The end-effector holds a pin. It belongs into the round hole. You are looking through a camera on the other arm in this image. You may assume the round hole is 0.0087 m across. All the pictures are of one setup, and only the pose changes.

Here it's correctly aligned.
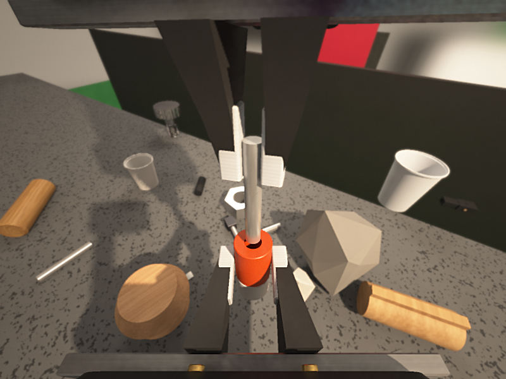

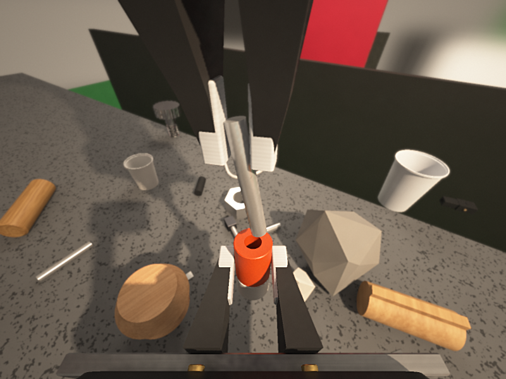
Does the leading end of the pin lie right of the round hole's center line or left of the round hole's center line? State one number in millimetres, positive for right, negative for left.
2.7
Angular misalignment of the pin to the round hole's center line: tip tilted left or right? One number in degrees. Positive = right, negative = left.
10
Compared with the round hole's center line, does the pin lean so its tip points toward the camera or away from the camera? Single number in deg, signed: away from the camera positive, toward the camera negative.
-3
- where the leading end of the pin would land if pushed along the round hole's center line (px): (258, 246)

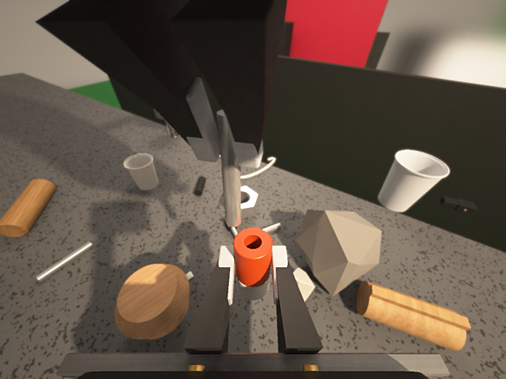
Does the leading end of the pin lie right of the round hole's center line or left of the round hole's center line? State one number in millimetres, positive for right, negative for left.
-8.8
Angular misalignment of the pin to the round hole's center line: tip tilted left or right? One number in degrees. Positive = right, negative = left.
-1
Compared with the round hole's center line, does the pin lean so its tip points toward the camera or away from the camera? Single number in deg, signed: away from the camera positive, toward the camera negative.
2
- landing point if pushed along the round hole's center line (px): (234, 237)
